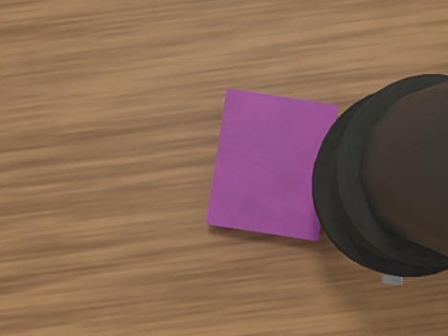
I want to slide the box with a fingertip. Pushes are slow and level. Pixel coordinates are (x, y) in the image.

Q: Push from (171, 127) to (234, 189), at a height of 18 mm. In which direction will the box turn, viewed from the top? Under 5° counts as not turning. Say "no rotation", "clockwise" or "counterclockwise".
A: counterclockwise
